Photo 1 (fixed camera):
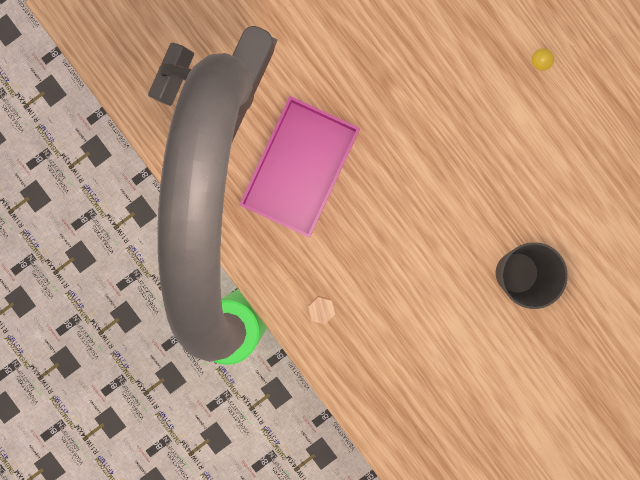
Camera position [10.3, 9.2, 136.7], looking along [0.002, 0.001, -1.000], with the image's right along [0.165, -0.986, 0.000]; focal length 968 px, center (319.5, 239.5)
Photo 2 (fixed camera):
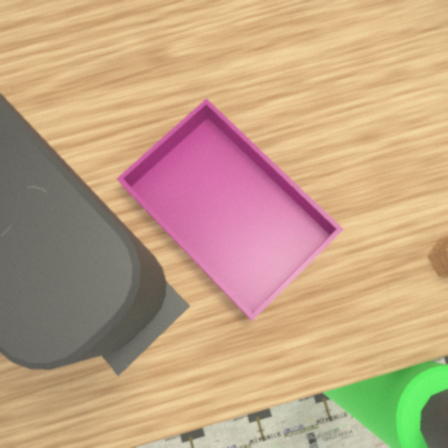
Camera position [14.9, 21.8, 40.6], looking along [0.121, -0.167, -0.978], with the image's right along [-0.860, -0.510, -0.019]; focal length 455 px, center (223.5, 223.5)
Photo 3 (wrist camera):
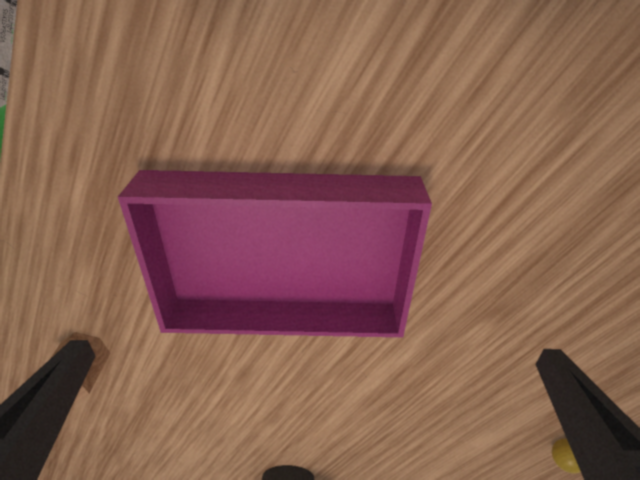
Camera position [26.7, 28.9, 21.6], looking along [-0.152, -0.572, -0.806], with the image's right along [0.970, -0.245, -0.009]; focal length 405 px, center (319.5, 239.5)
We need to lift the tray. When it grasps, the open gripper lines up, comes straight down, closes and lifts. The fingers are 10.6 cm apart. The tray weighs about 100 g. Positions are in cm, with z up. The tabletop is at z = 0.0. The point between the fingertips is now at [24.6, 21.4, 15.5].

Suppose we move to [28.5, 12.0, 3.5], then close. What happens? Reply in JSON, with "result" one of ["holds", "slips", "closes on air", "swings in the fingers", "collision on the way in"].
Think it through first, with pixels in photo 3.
Open fingertips: [332, 273] and [510, 277]
Their height above the table: 3.5 cm
Way in: clear.
Between the pads: nothing. They close 0.3 cm short of it.
Answer: {"result": "closes on air"}
